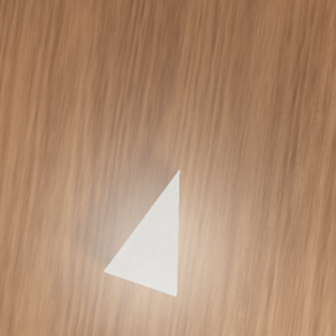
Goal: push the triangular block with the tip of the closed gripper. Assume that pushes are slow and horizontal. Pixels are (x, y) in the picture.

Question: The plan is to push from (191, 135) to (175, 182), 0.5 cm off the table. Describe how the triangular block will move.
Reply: It slides along with almost no turn.
